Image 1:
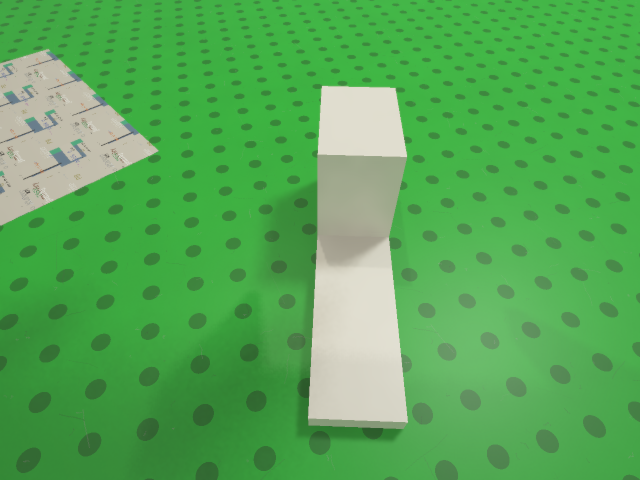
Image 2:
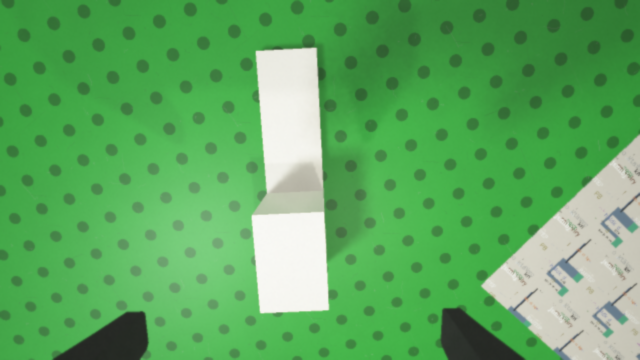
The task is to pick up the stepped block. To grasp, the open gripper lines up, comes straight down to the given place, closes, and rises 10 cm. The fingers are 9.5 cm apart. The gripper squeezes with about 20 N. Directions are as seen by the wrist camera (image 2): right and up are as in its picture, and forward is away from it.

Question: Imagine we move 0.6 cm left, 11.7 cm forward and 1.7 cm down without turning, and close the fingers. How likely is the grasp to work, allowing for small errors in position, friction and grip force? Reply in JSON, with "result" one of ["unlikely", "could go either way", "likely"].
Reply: {"result": "likely"}

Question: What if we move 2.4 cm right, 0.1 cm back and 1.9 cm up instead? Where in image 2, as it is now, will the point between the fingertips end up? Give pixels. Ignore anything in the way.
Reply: (367, 268)
